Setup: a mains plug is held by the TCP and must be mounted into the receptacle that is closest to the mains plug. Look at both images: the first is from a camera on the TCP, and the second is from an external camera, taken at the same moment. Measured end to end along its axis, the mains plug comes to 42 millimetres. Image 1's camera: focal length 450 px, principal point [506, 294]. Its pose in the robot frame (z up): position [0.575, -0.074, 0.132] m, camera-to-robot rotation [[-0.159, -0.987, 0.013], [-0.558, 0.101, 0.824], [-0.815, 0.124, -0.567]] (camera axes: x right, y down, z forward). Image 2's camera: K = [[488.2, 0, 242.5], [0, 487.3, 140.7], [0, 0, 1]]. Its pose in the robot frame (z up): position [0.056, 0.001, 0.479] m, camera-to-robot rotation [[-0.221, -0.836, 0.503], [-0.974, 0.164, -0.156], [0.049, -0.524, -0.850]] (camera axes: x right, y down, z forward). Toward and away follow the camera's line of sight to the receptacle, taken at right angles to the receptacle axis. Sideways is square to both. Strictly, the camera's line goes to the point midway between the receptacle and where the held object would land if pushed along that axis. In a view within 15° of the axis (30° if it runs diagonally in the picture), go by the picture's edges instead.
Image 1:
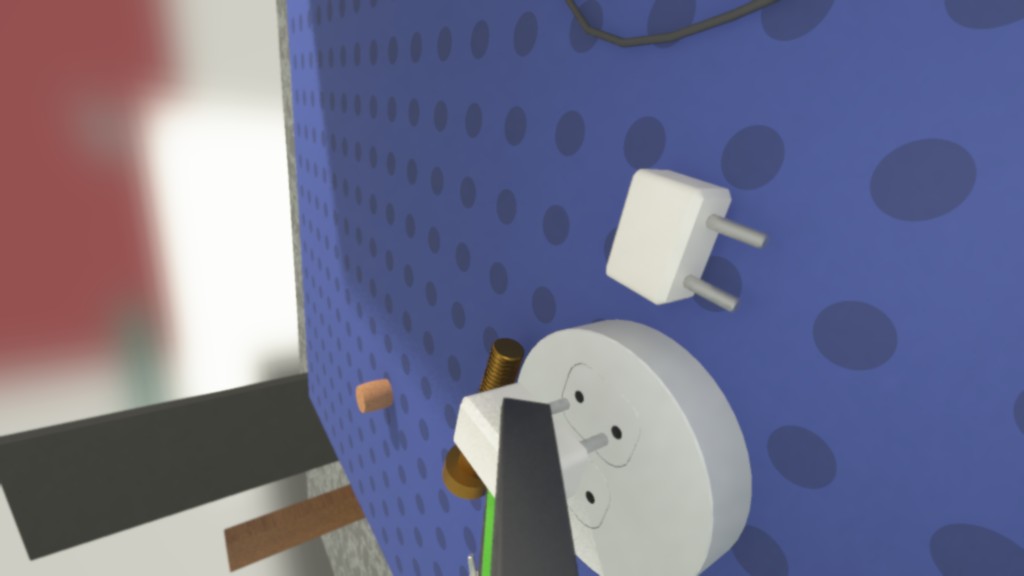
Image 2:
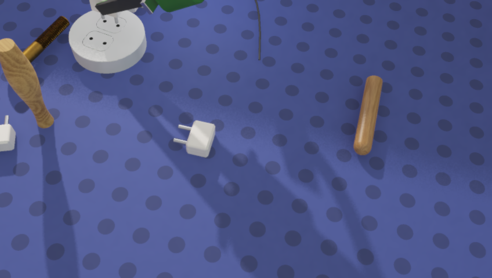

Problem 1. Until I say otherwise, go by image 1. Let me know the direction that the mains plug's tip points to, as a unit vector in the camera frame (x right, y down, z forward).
[0.80, -0.10, 0.59]
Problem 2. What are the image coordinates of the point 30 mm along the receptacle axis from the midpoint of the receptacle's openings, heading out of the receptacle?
[530, 440]
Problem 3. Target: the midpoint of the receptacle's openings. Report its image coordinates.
[597, 413]
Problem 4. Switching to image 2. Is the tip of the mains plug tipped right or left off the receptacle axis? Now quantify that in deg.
Left, 2 deg
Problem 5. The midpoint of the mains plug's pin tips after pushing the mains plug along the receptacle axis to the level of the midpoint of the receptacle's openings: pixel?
[110, 23]
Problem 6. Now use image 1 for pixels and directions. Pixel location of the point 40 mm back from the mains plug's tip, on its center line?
[488, 456]
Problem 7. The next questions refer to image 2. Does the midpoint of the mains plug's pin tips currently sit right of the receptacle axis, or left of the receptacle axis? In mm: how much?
Left, 1 mm
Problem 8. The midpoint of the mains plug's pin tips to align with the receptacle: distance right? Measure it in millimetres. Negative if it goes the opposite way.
1
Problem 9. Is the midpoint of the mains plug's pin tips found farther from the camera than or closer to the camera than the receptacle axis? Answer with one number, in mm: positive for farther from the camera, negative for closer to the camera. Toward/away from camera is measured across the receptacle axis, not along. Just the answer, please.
-1
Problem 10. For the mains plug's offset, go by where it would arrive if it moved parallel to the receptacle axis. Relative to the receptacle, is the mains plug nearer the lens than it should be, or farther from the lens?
Nearer
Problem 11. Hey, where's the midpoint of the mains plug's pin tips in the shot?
[110, 20]
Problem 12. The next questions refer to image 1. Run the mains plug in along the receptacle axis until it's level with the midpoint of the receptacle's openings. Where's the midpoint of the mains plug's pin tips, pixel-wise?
[596, 415]
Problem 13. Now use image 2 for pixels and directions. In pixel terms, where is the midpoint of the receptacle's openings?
[111, 23]
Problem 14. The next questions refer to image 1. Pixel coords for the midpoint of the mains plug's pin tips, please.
[584, 420]
